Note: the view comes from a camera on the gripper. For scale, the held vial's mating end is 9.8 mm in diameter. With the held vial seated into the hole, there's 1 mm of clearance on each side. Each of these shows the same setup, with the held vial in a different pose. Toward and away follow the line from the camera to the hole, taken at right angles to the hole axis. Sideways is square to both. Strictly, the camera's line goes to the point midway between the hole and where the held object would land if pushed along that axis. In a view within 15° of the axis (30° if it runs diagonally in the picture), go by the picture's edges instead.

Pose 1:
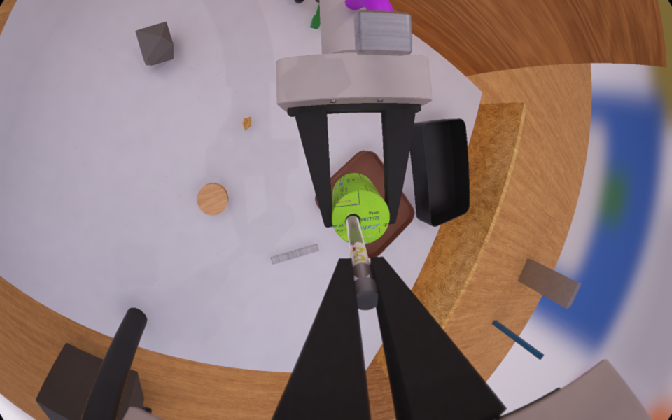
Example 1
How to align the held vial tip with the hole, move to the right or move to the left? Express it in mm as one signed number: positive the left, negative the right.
-0.6
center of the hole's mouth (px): (353, 221)

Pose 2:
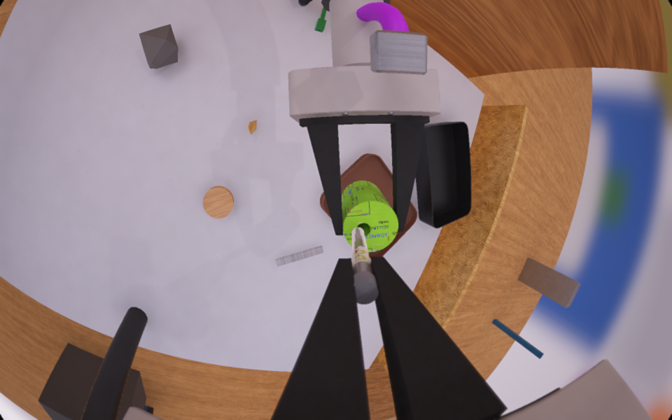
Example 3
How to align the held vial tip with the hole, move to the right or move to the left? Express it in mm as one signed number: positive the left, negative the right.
-4.9
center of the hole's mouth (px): (363, 230)

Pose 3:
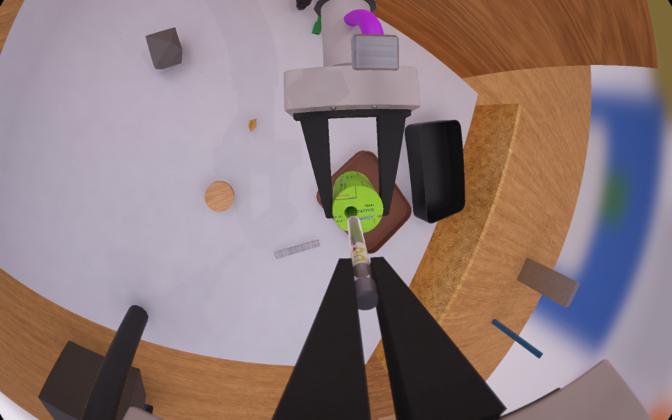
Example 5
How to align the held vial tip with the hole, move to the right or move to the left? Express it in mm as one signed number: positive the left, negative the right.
0.8
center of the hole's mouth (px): (351, 212)

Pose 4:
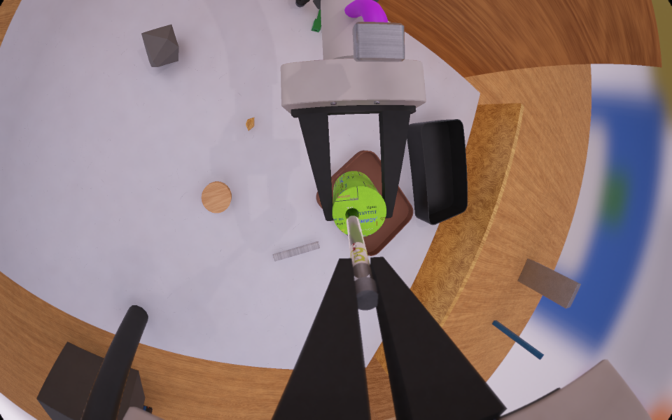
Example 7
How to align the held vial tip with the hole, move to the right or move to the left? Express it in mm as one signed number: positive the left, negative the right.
-0.6
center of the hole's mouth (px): (352, 215)

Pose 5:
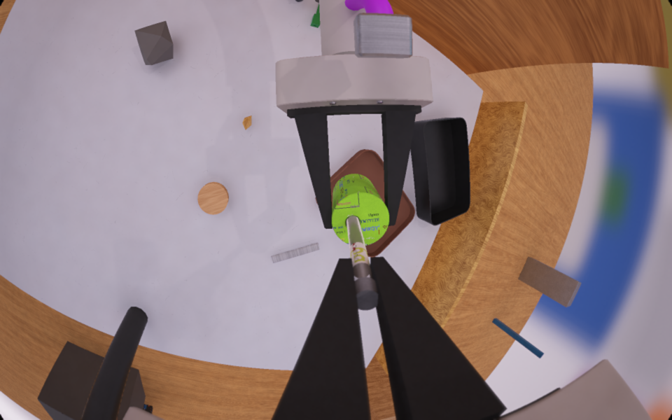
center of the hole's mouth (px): (352, 223)

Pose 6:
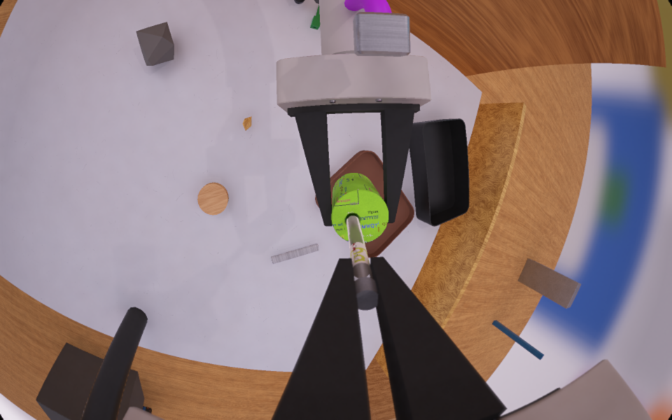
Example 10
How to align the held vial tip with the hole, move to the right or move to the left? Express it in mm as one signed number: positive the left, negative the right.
0.0
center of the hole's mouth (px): (352, 220)

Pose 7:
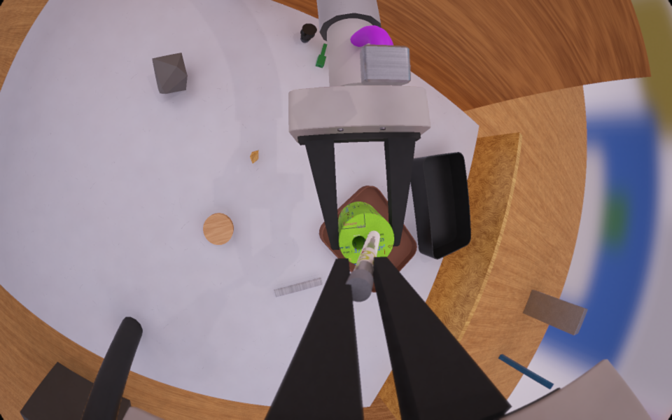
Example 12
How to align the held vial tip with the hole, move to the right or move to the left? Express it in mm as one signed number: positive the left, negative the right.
12.9
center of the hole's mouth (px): (359, 243)

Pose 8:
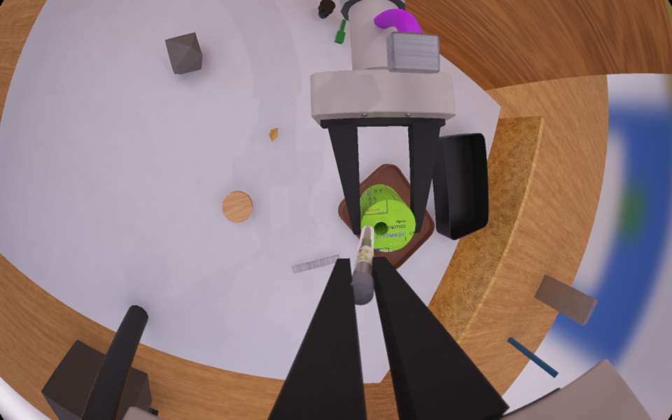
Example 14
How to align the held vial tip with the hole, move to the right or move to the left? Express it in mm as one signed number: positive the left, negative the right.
-10.7
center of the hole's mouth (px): (381, 229)
